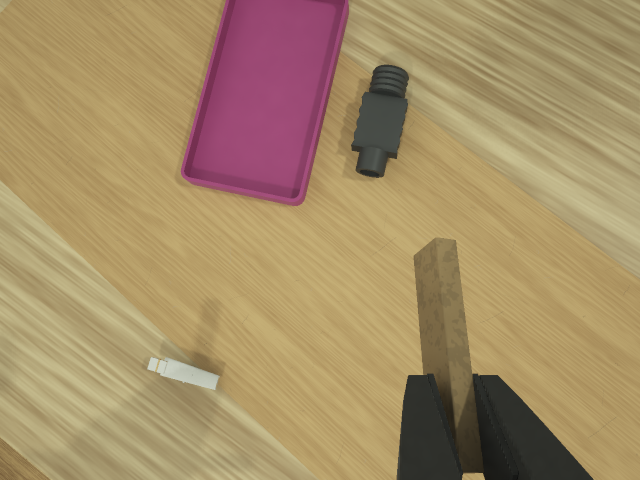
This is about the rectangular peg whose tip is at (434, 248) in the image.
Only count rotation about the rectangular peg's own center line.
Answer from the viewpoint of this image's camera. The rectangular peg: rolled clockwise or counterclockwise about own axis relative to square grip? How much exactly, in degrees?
18 deg clockwise
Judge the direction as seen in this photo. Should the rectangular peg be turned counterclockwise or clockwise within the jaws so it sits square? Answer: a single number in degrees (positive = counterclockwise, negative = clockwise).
18
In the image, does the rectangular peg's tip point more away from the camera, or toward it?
Away
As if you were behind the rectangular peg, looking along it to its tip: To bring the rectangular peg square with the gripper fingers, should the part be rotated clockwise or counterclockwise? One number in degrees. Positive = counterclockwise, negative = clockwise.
18
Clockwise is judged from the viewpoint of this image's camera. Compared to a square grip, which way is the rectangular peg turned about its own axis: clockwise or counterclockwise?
Clockwise
